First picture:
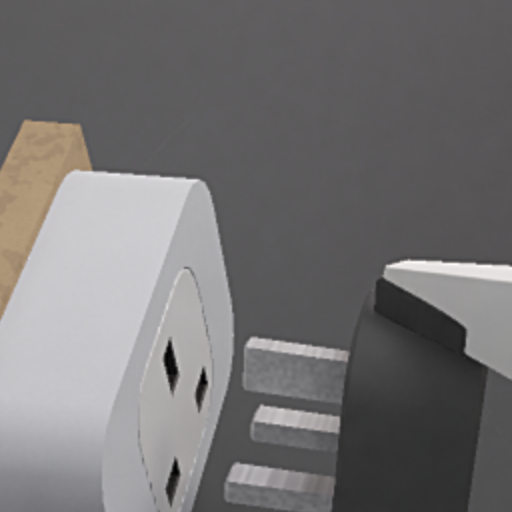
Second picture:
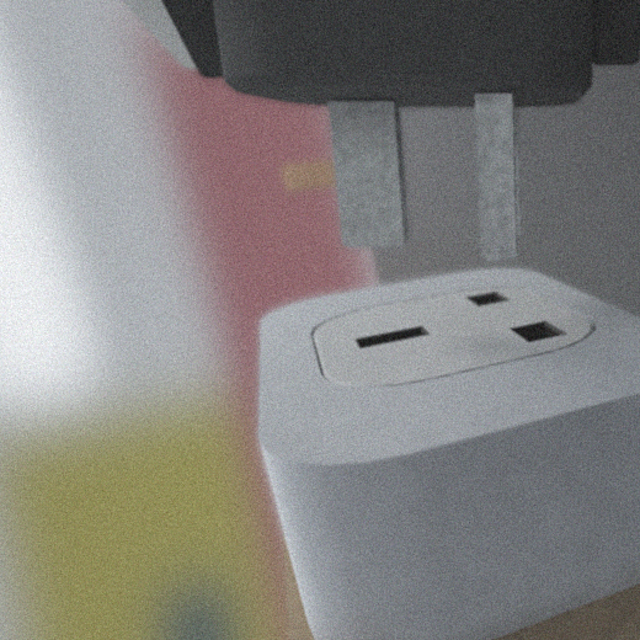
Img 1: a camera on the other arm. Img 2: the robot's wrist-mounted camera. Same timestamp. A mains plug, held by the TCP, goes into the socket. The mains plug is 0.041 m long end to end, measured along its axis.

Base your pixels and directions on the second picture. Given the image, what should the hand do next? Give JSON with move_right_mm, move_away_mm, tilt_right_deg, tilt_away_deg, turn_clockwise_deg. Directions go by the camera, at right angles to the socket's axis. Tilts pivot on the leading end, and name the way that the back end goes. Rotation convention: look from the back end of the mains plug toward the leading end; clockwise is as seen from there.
{"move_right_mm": 0.0, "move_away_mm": 0.0, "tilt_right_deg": -5, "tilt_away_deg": -1, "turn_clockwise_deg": -21}
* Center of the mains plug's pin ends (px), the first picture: (243, 402)
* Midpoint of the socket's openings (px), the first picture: (178, 397)
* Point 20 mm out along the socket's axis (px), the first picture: (293, 407)
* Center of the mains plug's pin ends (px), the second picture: (433, 245)
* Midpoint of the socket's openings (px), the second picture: (446, 326)
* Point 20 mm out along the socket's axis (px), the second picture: (423, 179)
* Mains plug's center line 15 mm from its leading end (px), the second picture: (426, 127)
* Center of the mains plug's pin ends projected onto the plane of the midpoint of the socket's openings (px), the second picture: (446, 326)
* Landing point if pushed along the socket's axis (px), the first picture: (178, 397)
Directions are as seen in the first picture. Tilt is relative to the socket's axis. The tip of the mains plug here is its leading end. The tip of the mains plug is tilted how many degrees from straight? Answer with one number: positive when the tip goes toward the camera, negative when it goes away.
+4°
